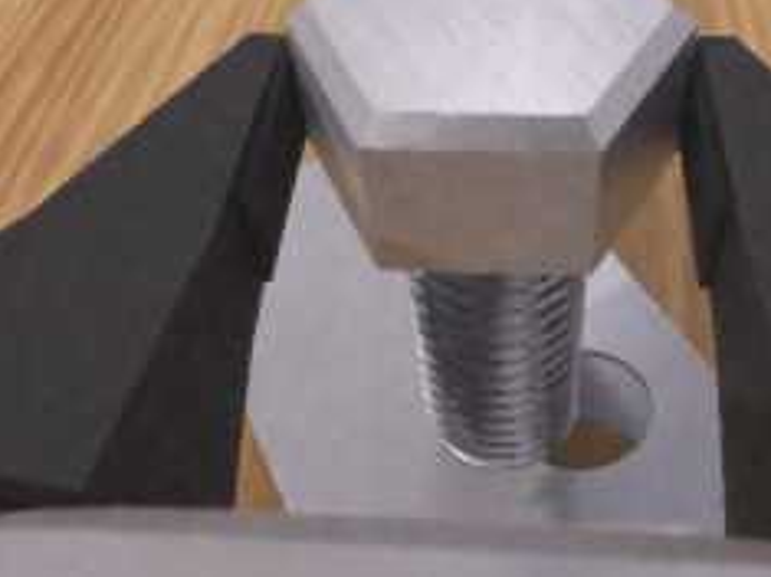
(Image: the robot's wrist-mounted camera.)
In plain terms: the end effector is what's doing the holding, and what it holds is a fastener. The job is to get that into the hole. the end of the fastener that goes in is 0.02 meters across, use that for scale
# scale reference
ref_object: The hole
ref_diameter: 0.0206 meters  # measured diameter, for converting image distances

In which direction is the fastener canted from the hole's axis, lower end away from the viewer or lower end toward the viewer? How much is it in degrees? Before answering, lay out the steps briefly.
Lower end at (502, 409)
50 mm back along its center line: (493, 149)
If it were straight, that would be at (478, 134)
The difference has a component of 15.4 px toward the viewer
At about 6.99 px/mm, that's 15.4 / 6.99 = 2.2 mm
Its tail end leans asin(2.2 / 50) = 3° that way, so its lower end points away from the viewer
Final answer: 3 degrees away
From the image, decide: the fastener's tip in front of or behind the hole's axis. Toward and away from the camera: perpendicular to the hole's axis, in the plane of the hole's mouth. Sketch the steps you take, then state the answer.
Lower end at (502, 409), hole at (579, 407)
Gap along the axis ≈ 6.6 mm
Pushed straight in, it lands at (504, 433)
Its miss has a component of 23.8 px toward the viewer
Scale that way ≈ 5.98 px/mm
Offset = 23.8 / 5.98 = 4.0 mm
Final answer: In front
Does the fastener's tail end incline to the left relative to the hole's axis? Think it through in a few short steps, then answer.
Lower end at (502, 409)
50 mm back along its center line: (493, 149)
If it were straight, that would be at (478, 134)
The difference has a component of 14.6 px to the right
At about 10.39 px/mm, that's 14.6 / 10.39 = 1.4 mm
Its tail end leans asin(1.4 / 50) = 2° that way, so its lower end points to the left
Final answer: No
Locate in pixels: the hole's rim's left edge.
(505, 409)
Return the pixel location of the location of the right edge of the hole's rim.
(652, 403)
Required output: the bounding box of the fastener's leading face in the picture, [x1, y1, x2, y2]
[433, 353, 570, 468]
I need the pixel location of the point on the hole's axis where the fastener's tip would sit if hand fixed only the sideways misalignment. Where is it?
(579, 382)
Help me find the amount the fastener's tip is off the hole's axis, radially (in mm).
11.2
